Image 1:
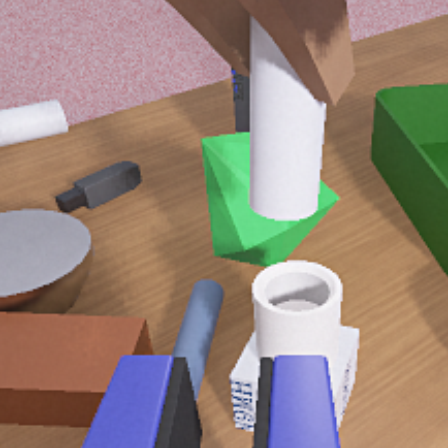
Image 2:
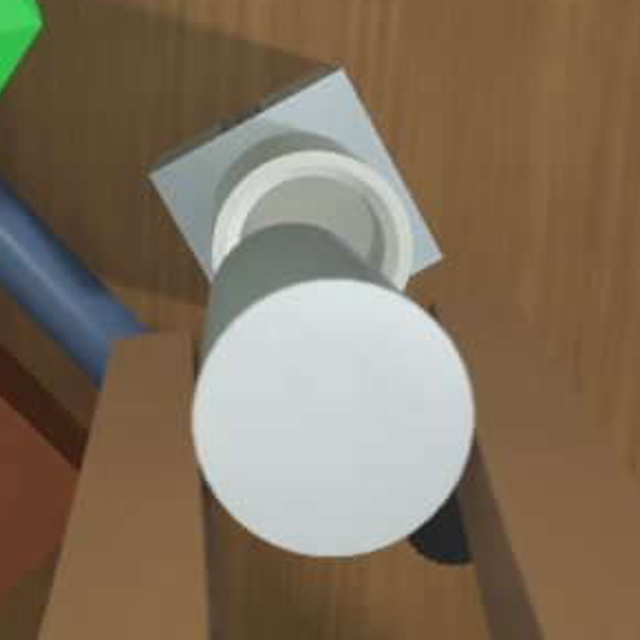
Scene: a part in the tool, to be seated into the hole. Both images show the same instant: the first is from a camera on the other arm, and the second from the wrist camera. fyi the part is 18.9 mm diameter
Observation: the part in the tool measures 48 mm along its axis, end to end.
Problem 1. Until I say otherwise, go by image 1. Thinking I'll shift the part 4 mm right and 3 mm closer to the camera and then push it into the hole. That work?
No. Swing the part's tail end 3 degrees left and 4 degrees closer to the camera, pivoting on its tip. Then make that move, and guide it straight in.
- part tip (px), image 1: (283, 204)
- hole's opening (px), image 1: (297, 286)
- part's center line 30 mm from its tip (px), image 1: (288, 91)
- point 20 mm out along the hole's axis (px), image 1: (297, 229)
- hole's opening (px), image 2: (312, 251)
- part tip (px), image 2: (293, 307)
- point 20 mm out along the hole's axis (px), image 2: (328, 285)
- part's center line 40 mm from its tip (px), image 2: (323, 391)
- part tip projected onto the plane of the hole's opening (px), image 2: (279, 258)
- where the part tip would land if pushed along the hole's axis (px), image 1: (284, 281)
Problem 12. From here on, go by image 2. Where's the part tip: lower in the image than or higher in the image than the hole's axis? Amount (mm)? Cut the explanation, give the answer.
lower, 1 mm
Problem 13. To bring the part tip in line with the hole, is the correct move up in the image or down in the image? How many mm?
up, 1 mm
